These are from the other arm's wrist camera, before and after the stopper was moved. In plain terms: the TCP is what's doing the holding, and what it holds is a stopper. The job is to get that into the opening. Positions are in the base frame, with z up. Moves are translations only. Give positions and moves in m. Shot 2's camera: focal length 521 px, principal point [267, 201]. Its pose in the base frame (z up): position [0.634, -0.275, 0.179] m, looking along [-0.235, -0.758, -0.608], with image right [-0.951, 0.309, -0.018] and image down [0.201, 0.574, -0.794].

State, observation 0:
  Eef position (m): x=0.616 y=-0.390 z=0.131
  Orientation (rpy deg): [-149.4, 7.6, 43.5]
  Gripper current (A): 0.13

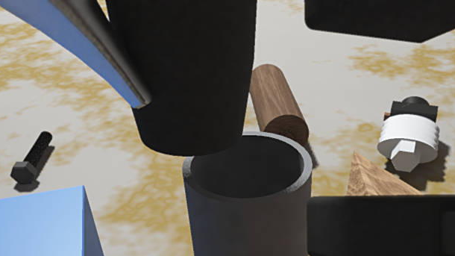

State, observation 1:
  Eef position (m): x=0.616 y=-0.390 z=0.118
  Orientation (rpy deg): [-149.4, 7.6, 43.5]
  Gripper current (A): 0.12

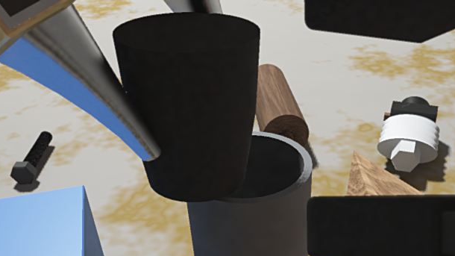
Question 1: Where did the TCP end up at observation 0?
x=0.616 y=-0.390 z=0.131

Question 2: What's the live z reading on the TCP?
0.118 m

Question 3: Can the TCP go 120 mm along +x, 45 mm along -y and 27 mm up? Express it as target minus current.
x=0.120 y=-0.045 z=0.027

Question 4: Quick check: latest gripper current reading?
0.12 A
